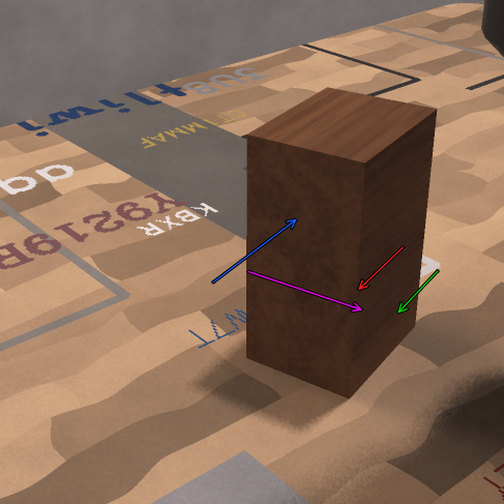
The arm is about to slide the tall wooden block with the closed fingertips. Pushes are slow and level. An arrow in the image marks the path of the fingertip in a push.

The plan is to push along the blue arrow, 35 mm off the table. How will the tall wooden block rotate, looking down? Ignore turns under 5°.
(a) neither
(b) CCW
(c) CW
c
